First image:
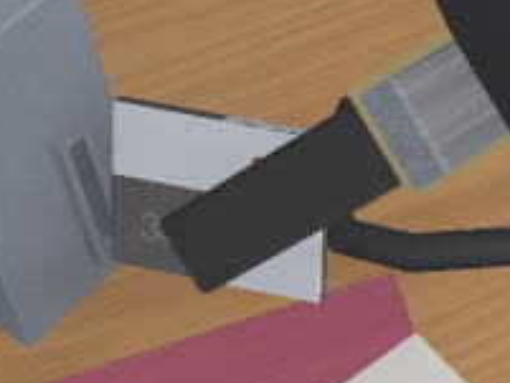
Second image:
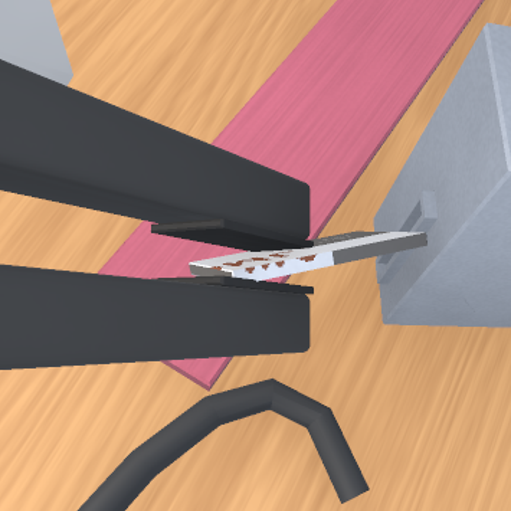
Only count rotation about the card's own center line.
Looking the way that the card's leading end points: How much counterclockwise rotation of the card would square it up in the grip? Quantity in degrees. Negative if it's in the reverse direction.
8

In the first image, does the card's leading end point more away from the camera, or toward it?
away
